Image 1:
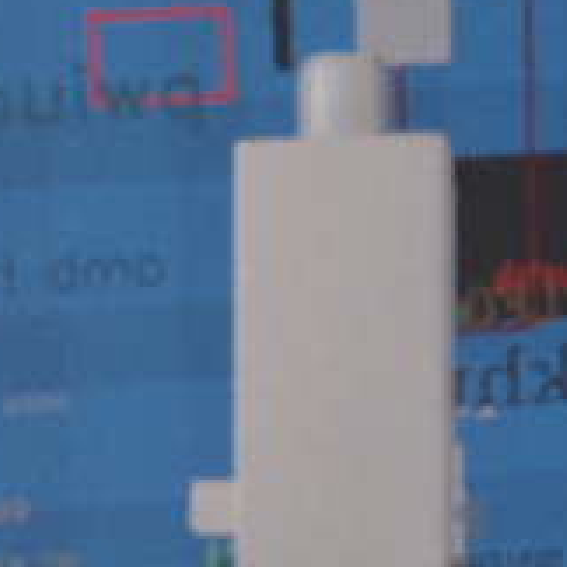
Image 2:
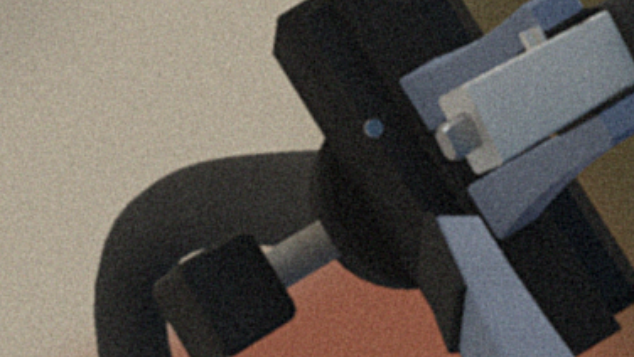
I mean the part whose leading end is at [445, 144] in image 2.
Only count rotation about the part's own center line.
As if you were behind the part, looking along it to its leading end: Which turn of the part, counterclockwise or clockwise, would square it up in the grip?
Clockwise
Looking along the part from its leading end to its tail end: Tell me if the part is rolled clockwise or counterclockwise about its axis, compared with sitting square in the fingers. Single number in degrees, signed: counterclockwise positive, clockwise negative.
-7
